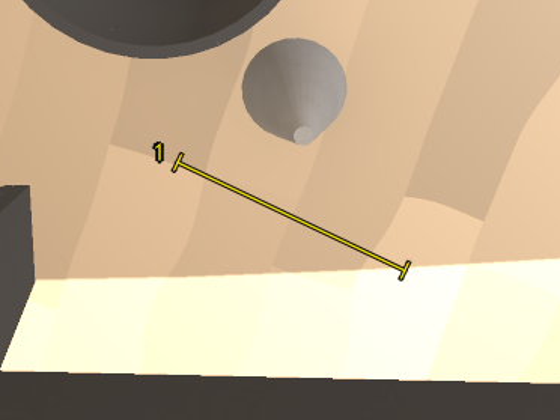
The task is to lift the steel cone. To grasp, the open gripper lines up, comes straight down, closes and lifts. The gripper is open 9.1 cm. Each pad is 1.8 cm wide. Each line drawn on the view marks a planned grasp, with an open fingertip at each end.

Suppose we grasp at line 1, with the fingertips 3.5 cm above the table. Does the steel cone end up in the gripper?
No.
